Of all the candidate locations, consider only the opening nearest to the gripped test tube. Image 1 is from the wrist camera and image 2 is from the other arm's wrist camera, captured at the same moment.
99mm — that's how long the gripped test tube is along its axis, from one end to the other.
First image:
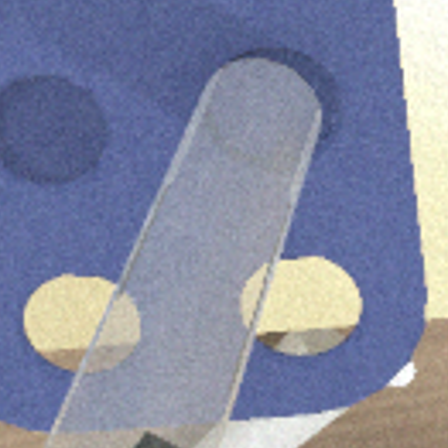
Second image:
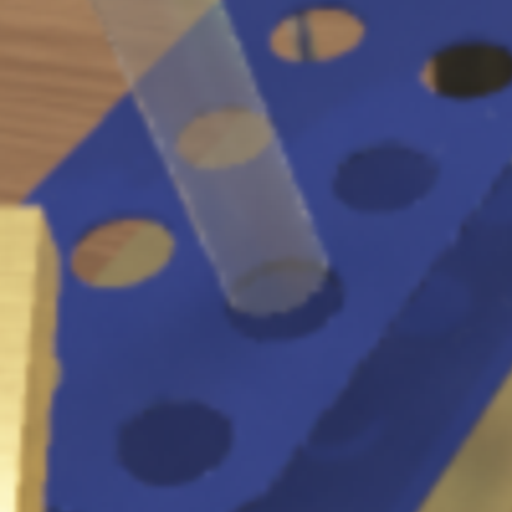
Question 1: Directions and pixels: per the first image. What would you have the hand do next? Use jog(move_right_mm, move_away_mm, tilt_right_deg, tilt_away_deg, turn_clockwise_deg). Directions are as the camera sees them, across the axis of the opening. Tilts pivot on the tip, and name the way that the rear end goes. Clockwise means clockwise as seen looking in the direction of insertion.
jog(1.5, 1.0, 11, -3, 0)
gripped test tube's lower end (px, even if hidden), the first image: (262, 108)
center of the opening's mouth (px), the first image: (273, 110)
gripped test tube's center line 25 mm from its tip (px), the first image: (225, 205)
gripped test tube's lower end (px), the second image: (279, 283)
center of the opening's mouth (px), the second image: (284, 298)
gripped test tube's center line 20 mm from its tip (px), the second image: (236, 185)
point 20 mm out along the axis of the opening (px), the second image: (264, 202)
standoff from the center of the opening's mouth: 1.6 mm
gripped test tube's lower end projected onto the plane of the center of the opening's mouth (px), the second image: (281, 291)
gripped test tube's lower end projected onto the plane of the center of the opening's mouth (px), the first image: (262, 103)
